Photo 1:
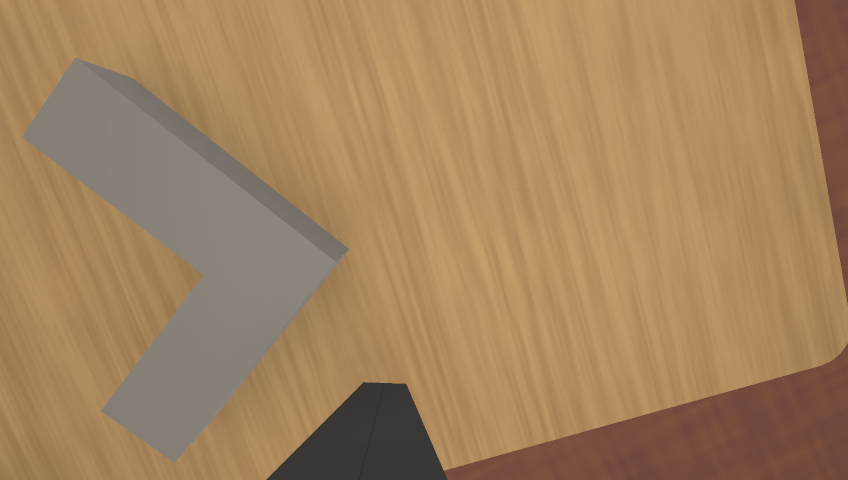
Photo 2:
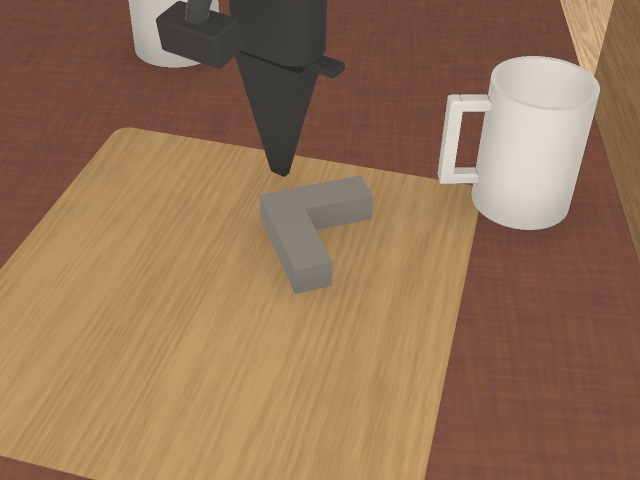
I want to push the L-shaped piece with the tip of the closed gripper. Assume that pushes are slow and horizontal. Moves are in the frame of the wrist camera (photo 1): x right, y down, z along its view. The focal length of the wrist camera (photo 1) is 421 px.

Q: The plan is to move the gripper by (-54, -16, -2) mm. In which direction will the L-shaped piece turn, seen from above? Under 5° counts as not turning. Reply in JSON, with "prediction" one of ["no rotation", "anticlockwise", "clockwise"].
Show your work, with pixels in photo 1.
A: The push goes from (385, 388) to (212, 340).
In photo 1, it goes mostly left.
The center of mass is at (204, 260). Projected to the push's height, it's at (208, 259).
The push's line passes below the center of mass.
Pushing left, below the center of mass, turns it clockwise.
Answer: {"prediction": "clockwise"}
